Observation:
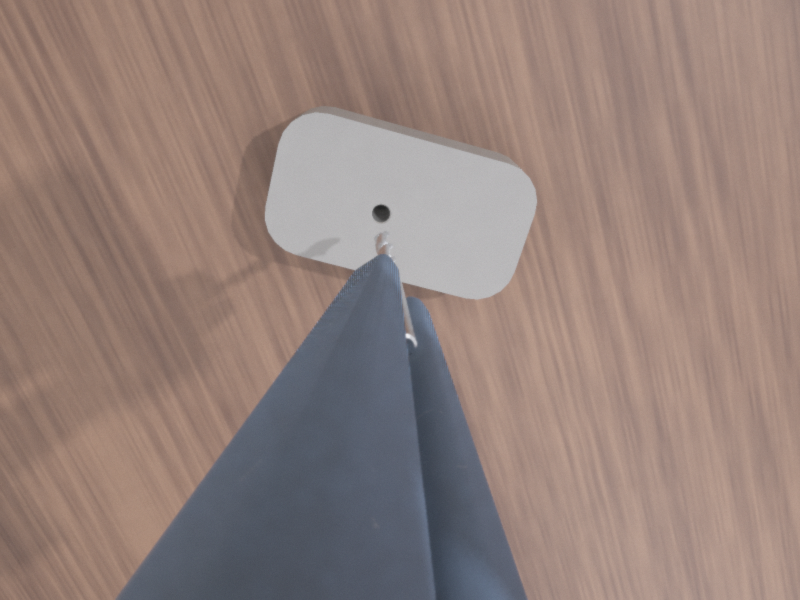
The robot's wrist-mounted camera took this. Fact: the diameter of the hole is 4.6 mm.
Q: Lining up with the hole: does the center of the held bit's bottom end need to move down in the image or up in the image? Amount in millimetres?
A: 0.8 mm up

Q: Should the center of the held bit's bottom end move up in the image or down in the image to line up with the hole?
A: up
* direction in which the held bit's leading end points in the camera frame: [-0.08, -0.36, 0.93]
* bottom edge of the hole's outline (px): (381, 222)
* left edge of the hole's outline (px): (371, 213)
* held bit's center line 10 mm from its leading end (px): (384, 248)
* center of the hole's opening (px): (381, 213)

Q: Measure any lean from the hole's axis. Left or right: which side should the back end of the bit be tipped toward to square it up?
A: Left

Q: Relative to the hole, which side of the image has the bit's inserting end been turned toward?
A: Left
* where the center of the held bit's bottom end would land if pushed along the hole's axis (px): (383, 217)
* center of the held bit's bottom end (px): (381, 235)
